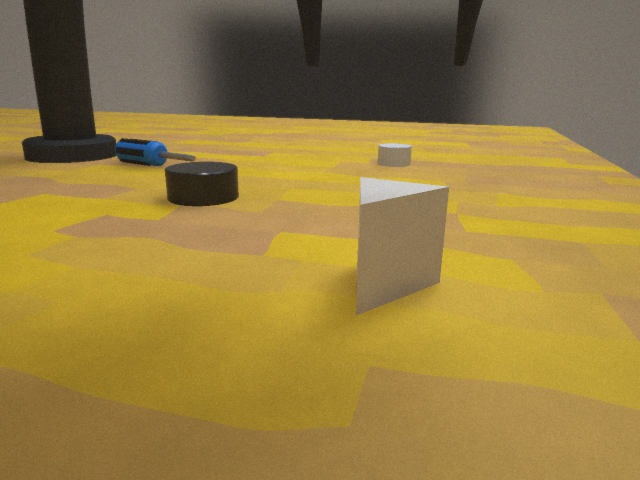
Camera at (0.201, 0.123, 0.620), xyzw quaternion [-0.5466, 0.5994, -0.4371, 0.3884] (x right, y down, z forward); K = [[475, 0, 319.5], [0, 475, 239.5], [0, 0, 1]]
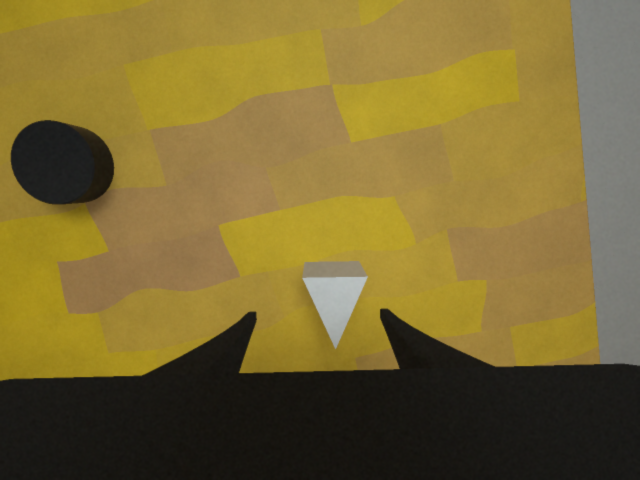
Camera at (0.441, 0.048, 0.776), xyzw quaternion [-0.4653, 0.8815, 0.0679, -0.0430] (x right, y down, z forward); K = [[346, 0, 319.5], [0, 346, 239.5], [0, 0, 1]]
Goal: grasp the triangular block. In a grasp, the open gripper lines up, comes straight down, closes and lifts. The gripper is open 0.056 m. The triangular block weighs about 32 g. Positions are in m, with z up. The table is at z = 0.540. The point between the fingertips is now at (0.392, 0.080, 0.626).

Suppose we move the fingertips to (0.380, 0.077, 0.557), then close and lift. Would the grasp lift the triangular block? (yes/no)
yes
